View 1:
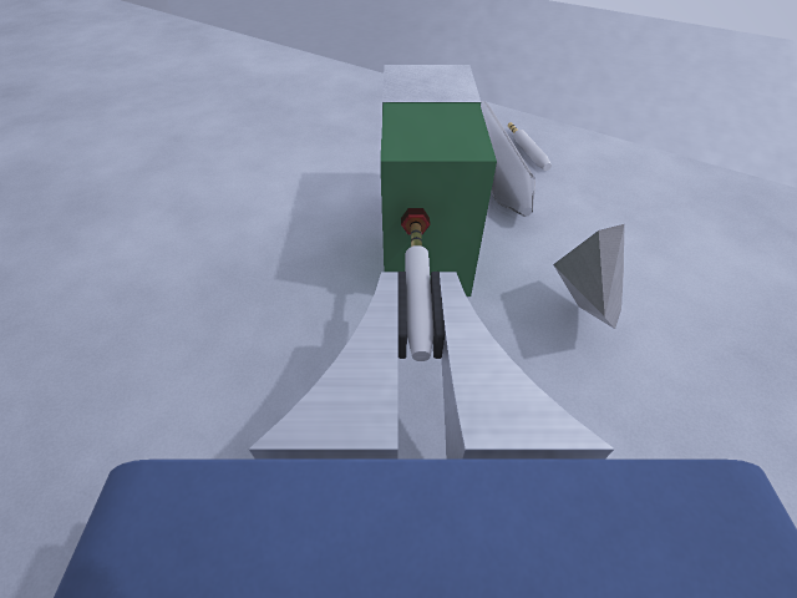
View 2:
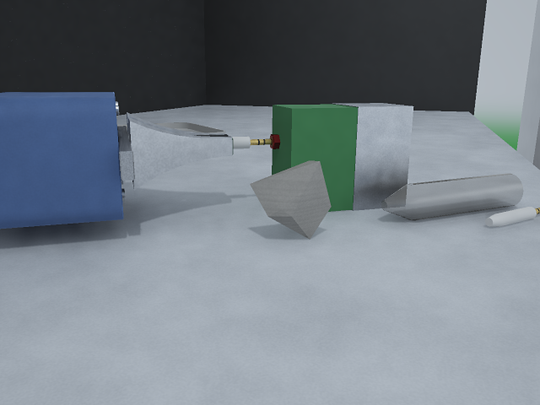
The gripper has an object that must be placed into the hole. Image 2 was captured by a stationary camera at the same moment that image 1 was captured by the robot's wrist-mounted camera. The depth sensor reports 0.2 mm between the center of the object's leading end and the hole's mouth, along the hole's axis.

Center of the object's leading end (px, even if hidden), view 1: x=415, y=226
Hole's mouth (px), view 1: x=415, y=225
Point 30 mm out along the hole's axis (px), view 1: x=418, y=291
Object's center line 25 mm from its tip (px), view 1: x=418, y=279
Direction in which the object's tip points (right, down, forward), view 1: [0.00, -0.74, 0.67]
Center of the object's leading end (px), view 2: x=271, y=141
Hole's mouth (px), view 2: x=271, y=141
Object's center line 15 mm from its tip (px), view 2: x=247, y=142
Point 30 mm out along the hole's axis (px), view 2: x=222, y=143
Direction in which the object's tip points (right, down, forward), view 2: [0.95, -0.07, 0.29]
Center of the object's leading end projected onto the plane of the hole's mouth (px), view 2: x=271, y=141
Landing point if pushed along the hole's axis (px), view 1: x=415, y=225

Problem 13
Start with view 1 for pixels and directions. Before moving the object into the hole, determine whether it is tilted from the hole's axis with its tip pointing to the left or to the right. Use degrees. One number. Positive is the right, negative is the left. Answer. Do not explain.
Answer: 0
